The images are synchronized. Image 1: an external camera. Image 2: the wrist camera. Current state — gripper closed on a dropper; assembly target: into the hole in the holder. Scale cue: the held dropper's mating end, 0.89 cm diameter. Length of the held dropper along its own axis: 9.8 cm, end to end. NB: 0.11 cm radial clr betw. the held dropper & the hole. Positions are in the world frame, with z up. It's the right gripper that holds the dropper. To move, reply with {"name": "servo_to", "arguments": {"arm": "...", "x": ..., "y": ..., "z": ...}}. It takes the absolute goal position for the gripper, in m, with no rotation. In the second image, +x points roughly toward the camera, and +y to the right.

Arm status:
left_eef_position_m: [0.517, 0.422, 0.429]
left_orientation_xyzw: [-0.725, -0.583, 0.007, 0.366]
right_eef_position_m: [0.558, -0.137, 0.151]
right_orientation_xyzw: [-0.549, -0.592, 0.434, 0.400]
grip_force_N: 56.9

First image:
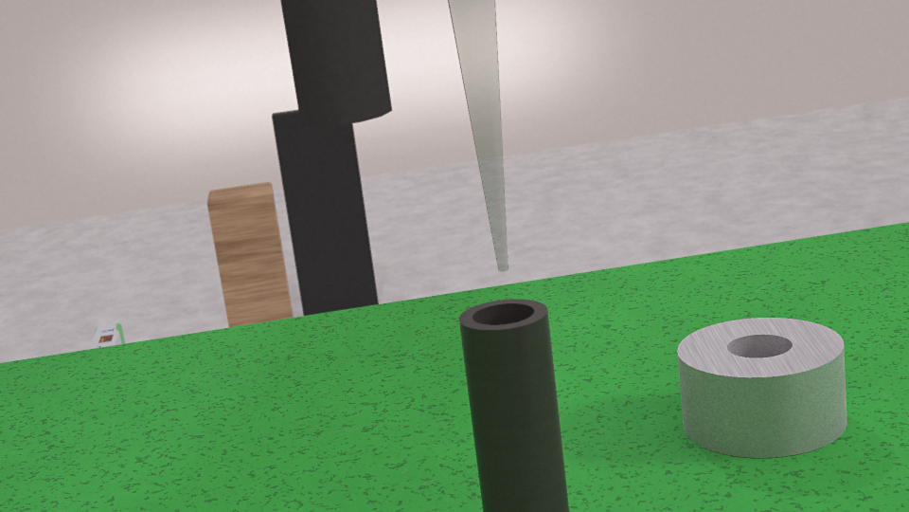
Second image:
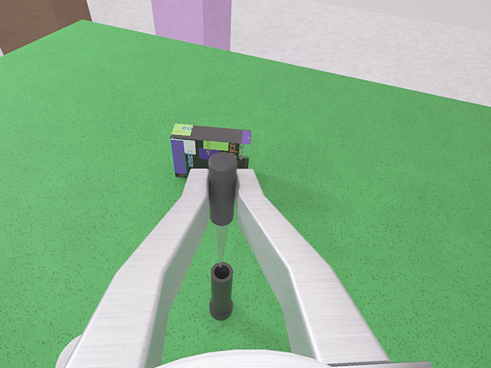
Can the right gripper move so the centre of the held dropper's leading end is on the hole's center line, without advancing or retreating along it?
{"name": "servo_to", "arguments": {"arm": "right", "x": 0.558, "y": -0.136, "z": 0.151}}
